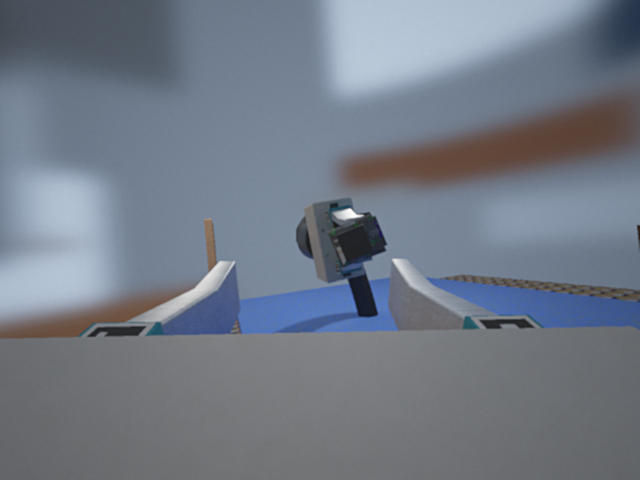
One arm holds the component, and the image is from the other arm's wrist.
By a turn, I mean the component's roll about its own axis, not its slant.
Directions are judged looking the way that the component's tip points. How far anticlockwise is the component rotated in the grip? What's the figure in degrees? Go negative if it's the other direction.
-12
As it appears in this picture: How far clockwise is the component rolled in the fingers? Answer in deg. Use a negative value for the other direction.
-12
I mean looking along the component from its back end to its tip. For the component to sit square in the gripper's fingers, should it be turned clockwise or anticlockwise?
Anticlockwise
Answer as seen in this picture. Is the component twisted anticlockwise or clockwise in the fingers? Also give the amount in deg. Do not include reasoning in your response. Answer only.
Anticlockwise, 12°
